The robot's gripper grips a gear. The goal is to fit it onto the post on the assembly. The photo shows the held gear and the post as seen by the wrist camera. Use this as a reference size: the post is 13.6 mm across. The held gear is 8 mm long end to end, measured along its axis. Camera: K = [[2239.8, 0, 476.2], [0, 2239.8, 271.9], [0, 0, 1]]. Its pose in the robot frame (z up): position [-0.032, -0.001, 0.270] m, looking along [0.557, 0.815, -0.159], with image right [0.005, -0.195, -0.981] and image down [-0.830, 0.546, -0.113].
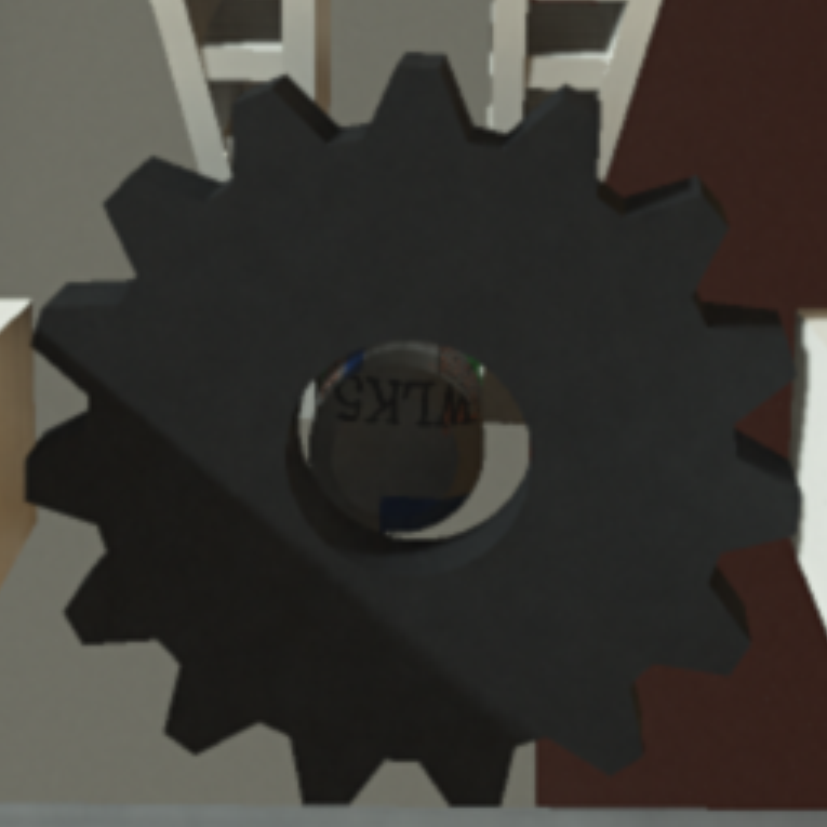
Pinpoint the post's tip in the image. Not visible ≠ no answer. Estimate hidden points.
x=395, y=458

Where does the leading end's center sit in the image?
x=417, y=427

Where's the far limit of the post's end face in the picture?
x=389, y=518

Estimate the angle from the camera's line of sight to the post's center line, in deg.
18

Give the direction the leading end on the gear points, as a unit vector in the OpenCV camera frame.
[0.05, -0.22, 0.97]

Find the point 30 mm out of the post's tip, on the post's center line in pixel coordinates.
x=380, y=603

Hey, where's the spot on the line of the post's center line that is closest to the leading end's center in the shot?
x=393, y=471

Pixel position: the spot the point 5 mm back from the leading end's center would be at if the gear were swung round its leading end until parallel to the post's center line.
x=415, y=447

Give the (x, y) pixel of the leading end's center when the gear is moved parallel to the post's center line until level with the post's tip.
x=418, y=414

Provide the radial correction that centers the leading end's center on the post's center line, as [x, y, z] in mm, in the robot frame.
[-2.4, 2.8, 1.2]

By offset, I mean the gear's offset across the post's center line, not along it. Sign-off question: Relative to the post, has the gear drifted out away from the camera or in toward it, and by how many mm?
In toward the camera, 4 mm

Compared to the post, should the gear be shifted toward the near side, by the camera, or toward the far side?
Toward the far side, 4 mm.

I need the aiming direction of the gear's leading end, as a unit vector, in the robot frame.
[0.72, 0.66, -0.18]

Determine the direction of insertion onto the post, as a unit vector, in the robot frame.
[0.73, 0.67, -0.13]

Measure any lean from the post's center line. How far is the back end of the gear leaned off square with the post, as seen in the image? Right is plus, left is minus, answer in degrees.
-3°

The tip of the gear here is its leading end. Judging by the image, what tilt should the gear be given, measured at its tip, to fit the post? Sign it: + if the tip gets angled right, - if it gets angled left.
-3°
